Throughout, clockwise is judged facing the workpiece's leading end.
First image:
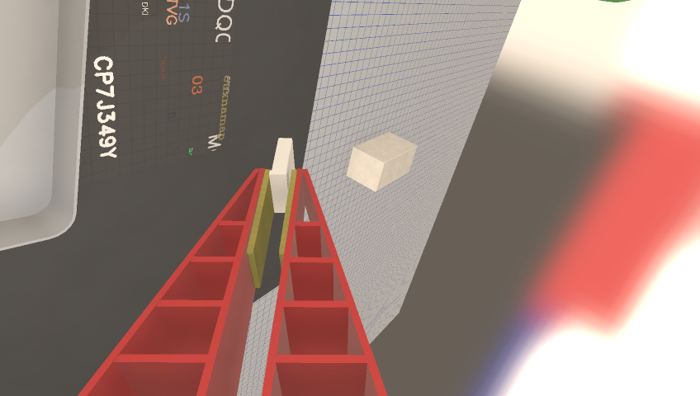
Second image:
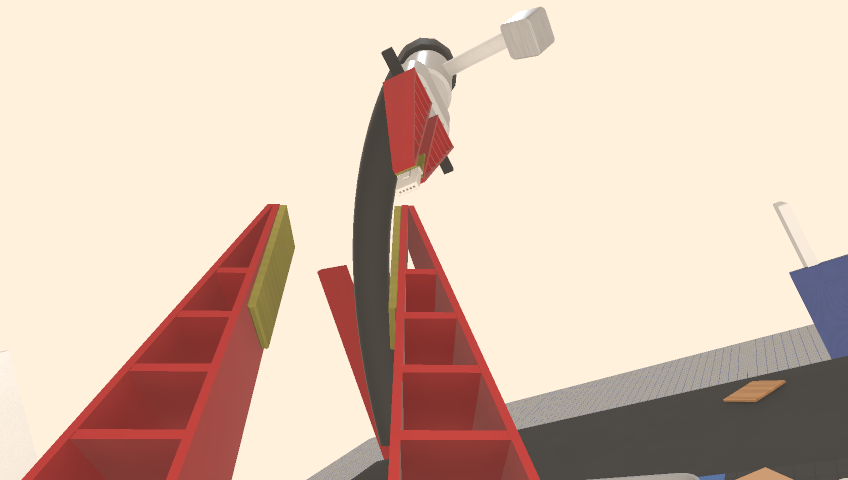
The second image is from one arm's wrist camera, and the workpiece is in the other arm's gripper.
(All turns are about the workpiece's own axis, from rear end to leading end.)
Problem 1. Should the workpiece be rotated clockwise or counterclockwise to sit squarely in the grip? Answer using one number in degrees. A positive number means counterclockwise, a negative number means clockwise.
0
